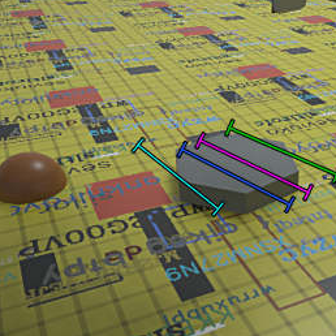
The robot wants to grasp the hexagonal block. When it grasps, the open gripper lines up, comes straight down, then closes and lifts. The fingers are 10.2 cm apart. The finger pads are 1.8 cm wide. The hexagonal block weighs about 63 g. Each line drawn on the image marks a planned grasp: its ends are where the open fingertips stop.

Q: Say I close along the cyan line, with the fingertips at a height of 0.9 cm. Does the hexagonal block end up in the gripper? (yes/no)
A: no
